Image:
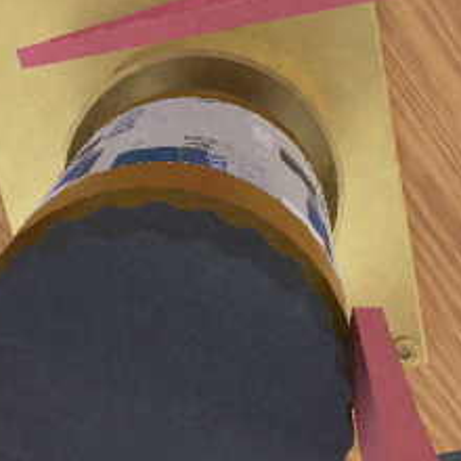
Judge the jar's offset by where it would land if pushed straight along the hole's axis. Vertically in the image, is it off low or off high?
Low
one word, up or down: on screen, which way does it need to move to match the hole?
up
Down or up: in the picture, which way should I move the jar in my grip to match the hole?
up
